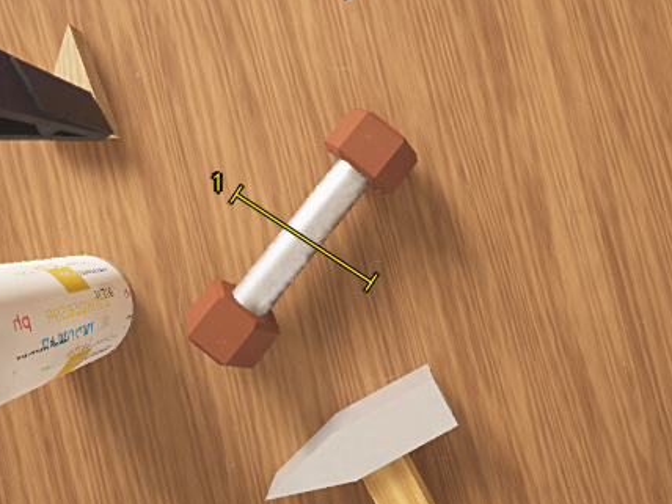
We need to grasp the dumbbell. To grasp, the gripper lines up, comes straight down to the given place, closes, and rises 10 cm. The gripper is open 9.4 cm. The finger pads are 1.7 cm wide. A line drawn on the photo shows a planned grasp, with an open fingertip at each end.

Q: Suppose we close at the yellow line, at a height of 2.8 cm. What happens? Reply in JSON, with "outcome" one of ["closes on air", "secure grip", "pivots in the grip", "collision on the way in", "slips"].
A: {"outcome": "slips"}
